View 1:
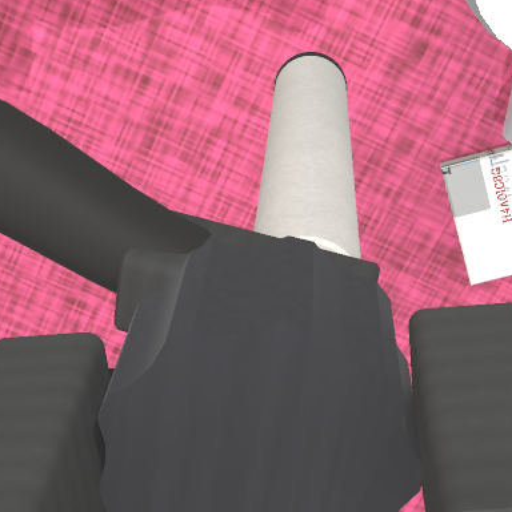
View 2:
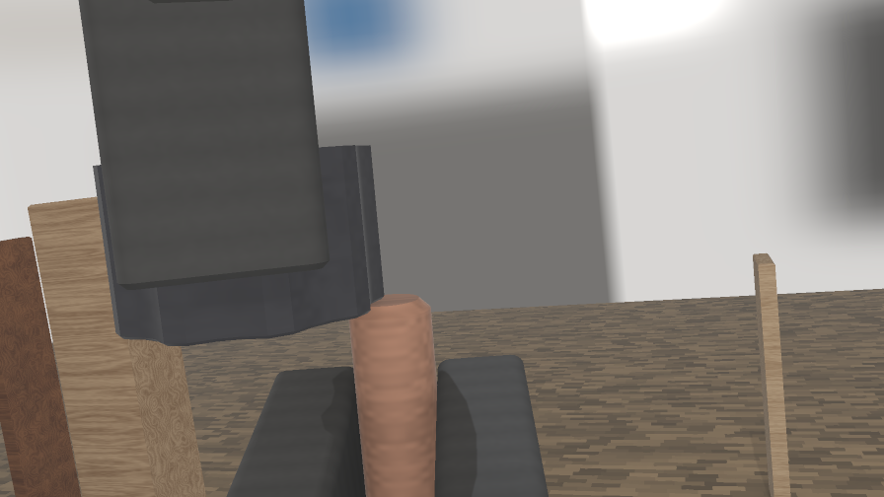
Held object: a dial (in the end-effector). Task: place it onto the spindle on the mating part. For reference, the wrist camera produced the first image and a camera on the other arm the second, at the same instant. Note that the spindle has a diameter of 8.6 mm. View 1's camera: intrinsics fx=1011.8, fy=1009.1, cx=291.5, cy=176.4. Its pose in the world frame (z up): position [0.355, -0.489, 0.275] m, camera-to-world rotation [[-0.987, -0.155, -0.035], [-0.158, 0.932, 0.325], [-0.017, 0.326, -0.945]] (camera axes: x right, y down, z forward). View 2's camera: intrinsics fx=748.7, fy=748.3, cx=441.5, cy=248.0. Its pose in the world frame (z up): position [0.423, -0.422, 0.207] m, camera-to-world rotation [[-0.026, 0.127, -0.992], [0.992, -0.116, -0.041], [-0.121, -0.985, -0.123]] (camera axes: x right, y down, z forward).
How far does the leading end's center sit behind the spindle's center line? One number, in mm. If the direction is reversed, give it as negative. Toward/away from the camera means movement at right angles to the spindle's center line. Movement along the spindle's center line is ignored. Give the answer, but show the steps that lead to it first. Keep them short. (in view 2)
View 2: leading end at [255, 312], spindle at [388, 299]
View 1: leading end at [266, 359], spindle at [299, 475]
Let g be the gap along the axis, d the offset away from view 2's camera, and s the offset to the right in view 2
s ≈ -13.3 mm
In view 2 it looks 0.0 mm out along the axis: 0.98 g + 0.19 d + 0.02 s = 0.0
In view 1 it looks -3.2 mm across the axis (right is positive): 1.0 d + 0.06 s = -3.2
Solving: g = 0.7 mm, d = -2.4 mm
So: -2.4

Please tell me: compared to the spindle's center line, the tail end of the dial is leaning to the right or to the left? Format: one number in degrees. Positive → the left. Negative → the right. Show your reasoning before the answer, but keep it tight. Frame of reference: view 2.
Leading end at [255, 312]
10 mm back along its center line: [244, 210]
If it were straight, that would be at [244, 210]
The difference has a component of 0.0 px to the left
At about 10.68 px/mm, that's 0.0 / 10.68 = 0.0 mm
Its tail end leans asin(0.0 / 10) = 0° that way
So: 0

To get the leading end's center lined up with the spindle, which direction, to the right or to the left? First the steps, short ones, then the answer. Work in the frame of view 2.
Leading end at [255, 312], spindle at [388, 299]
Gap along the axis ≈ 0.7 mm
Pushed straight on, it lands at [256, 319]
Its miss has a component of 133.4 px to the left
Scale that way ≈ 10.02 px/mm
Offset = 133.4 / 10.02 = 13.3 mm
So: Right
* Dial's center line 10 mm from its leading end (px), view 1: [260, 425]
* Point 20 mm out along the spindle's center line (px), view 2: [371, 105]
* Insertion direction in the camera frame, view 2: [0.08, 0.99, 0.13]
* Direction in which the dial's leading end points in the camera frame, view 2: [0.08, 0.99, 0.13]
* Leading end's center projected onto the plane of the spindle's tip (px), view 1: [267, 355]
